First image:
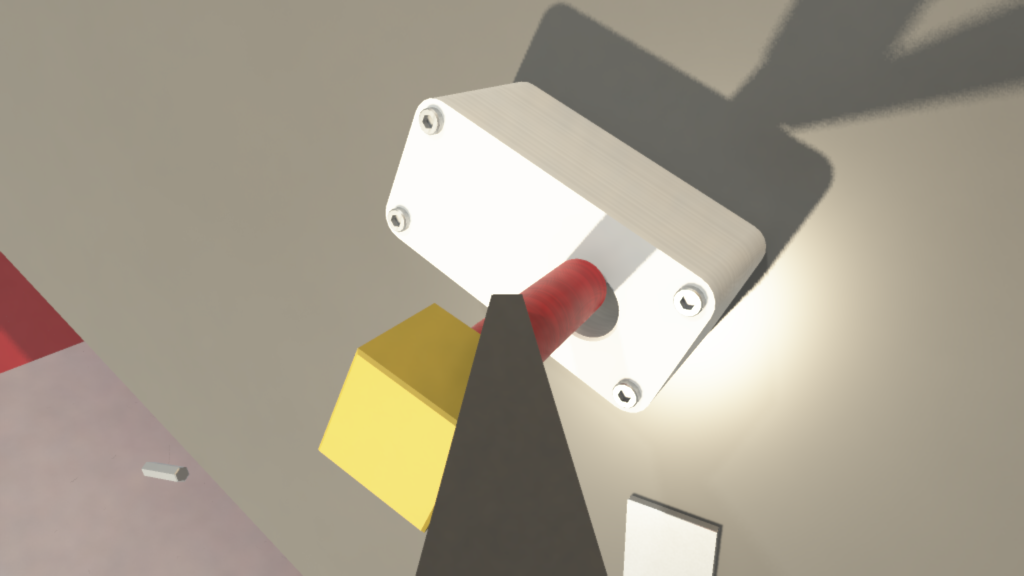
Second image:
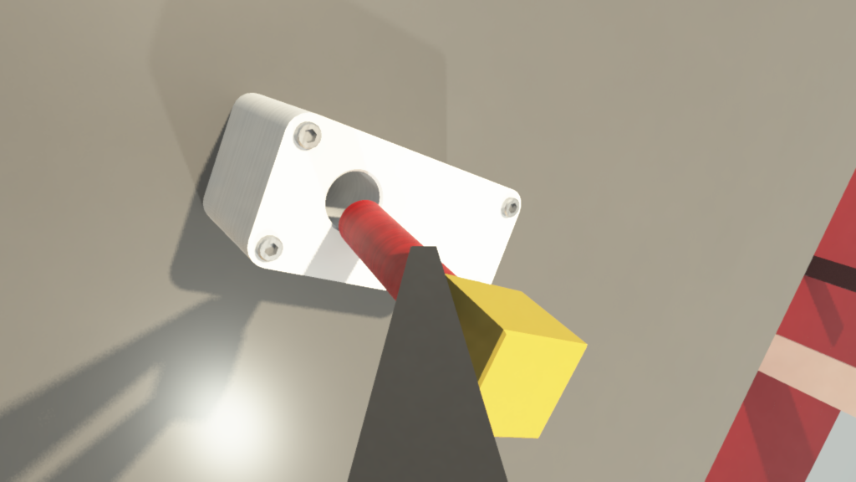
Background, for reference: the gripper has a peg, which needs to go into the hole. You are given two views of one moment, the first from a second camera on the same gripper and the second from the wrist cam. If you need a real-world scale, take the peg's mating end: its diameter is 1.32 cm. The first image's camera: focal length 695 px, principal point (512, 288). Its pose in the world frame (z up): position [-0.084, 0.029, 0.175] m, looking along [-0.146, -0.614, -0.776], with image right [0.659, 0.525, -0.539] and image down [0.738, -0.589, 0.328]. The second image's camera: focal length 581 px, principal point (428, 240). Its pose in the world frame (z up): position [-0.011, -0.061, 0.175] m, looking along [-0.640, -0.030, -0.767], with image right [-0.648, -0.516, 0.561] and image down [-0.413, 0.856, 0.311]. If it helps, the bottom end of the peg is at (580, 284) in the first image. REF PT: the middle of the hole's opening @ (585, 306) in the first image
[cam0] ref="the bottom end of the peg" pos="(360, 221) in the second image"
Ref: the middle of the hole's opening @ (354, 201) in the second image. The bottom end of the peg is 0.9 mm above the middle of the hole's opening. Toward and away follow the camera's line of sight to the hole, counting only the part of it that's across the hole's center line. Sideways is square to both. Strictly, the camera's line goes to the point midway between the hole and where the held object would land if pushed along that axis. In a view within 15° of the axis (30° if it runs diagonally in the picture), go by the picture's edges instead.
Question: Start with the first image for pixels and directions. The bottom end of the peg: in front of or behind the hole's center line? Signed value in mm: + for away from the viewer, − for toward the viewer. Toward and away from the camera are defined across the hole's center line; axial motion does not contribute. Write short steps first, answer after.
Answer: The first image: leading end at (580, 284), hole at (585, 306)
The second image: leading end at (360, 221), hole at (354, 201)
Let g be the gap along the axis, d the offset away from the first image's camera, and s the offset downward in the first image
s ≈ -4.6 mm
In the first image it looks -2.1 mm out along the axis: 0.57 g + 0.82 d + 0.02 s = -2.1
In the second image it looks 3.8 mm across the axis (down is positive): -0.99 d - 0.16 s = 3.8
Solving: g = 0.9 mm, d = -3.1 mm
Answer: -3.1

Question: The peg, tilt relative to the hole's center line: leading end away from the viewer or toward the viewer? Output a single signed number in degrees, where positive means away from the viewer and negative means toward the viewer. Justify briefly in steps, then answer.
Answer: If it were straight, the peg would be seen about 34° from end-on
It's seen about 26° from end-on
Its back end leans 34 - 26 = 8° toward the viewer, so its leading end points away from the viewer
Answer: +8
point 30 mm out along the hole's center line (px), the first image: (516, 358)
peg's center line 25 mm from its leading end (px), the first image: (537, 320)
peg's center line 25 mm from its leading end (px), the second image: (398, 260)
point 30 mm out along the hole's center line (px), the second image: (415, 235)
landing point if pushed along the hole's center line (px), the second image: (358, 220)
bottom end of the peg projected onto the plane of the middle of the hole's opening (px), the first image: (582, 283)
